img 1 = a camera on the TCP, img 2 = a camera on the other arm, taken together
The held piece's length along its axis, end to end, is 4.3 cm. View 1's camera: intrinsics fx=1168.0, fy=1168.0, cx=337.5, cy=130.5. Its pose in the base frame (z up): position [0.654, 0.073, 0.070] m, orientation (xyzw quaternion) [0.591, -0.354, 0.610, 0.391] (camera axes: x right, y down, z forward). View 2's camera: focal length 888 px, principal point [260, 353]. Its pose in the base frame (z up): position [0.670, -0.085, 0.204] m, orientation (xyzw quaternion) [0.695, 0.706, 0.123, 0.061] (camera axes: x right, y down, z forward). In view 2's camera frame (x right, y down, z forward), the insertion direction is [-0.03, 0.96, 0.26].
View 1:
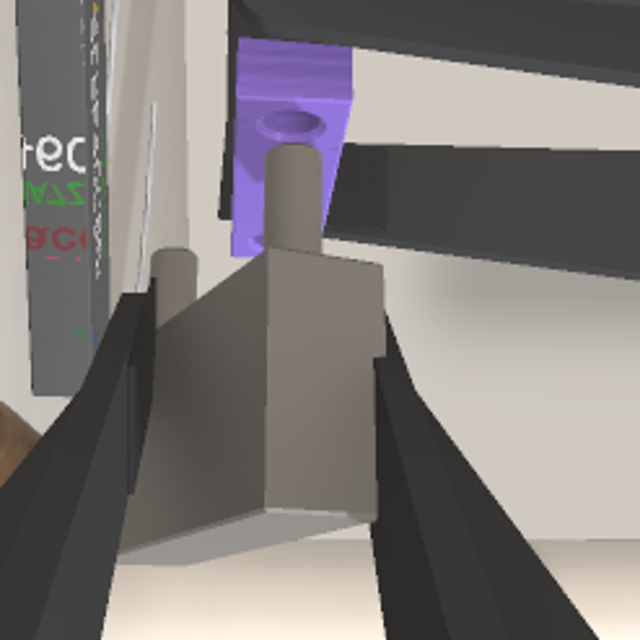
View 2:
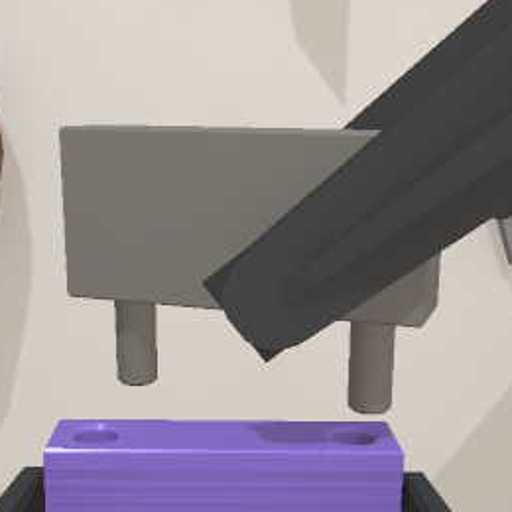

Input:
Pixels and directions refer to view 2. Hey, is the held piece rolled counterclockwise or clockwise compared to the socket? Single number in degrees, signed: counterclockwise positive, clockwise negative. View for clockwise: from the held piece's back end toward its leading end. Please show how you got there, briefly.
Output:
Across its leading end, its midline runs from [120, 378] to [390, 411]
Matched to the socket, that would run from [104, 395] to [390, 393]
So it's rolled about 22° clockwise
So: -22

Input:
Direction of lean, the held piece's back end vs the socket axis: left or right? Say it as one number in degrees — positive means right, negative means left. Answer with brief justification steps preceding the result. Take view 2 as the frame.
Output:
Leading end at [248, 394]
30 mm back along its center line: [249, 213]
If it were straight, that would be at [252, 213]
The difference has a component of 3.5 px left
At about 6.34 px/mm, that's 3.5 / 6.34 = 0.6 mm
Its back end leans asin(0.6 / 30) = 1° that way, so its leading end points right
So: -1

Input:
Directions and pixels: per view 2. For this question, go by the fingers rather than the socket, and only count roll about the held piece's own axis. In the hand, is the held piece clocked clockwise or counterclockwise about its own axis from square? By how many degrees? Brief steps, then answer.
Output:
Across its leading end, its midline runs from [120, 378] to [390, 411]
Square in the fingers, that would run from [103, 396] to [389, 392]
So it's rolled about 23° clockwise
So: Clockwise, 23 deg

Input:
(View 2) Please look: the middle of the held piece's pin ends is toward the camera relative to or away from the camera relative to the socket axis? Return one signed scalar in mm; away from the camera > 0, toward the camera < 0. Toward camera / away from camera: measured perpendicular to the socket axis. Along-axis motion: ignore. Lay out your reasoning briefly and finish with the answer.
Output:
View 2: leading end at [248, 394], socket at [225, 434]
View 1: leading end at [228, 208], socket at [282, 191]
Let g be the gap along the axis, d the offset away from view 2's camera, and s the offset to the right in view 2
s ≈ 3.6 mm
In view 2 it looks 6.7 mm out along the axis: 0.94 g + 0.35 d = 6.7
In view 1 it looks -7.3 mm across the axis (right is positive): -1.0 d + 0.08 s = -7.3
Solving: g = 4.3 mm, d = 7.6 mm
So: 7.6

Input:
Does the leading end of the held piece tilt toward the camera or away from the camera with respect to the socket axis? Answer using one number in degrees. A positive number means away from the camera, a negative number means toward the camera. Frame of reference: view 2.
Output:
1

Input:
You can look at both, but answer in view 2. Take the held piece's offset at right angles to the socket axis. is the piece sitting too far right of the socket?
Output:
yes
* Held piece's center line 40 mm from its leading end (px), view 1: [218, 518]
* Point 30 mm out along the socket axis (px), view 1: [278, 406]
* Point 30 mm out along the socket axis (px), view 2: [228, 247]
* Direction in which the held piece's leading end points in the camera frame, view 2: [-0.01, 0.96, 0.27]
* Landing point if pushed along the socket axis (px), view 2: [247, 418]
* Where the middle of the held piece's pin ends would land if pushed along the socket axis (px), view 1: [229, 178]
